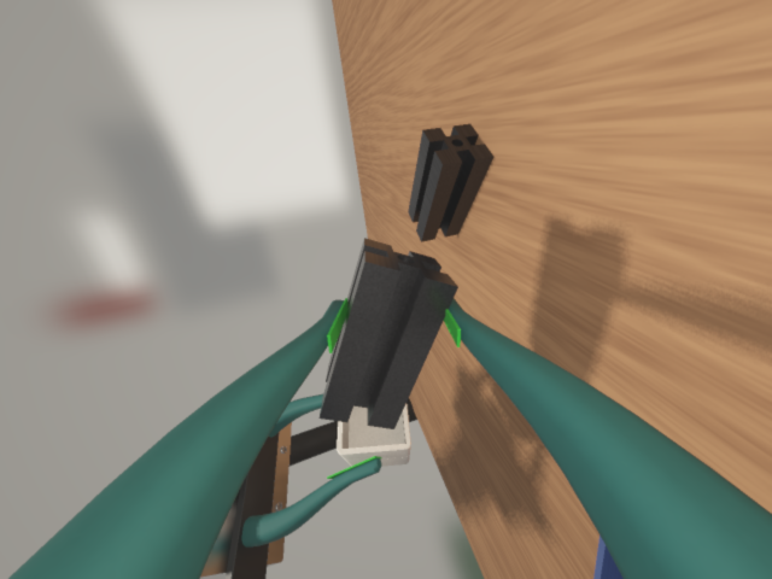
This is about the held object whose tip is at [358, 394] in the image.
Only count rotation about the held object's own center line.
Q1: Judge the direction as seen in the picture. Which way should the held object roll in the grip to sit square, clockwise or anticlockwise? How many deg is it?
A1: clockwise, 4.9°

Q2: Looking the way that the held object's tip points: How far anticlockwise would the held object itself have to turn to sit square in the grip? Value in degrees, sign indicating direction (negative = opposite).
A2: -4.9

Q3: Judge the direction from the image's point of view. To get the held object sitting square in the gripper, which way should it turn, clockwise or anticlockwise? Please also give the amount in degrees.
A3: clockwise, 4.9°

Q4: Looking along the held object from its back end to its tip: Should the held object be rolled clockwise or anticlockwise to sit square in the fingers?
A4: clockwise
